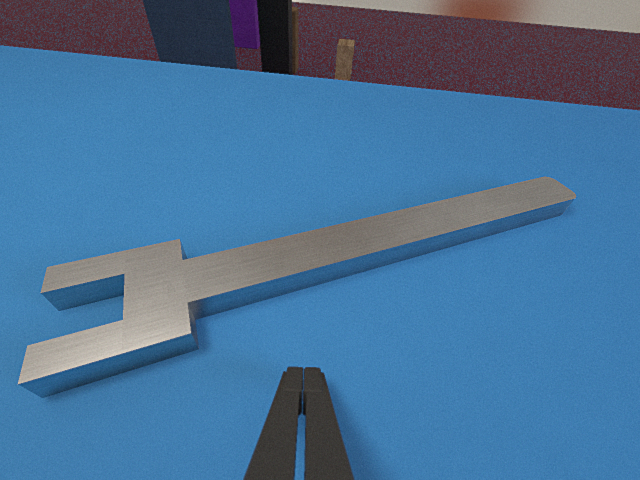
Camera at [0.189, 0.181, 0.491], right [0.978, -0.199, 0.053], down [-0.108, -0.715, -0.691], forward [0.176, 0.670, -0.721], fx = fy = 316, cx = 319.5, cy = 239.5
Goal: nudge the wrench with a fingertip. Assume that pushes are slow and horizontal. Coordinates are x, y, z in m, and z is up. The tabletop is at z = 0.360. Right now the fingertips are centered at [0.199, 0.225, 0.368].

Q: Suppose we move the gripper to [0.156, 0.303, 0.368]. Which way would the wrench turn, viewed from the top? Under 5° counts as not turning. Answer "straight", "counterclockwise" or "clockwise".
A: clockwise

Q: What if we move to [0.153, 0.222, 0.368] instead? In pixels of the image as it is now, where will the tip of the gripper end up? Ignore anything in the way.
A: [174, 409]

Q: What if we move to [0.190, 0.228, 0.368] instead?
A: [280, 373]
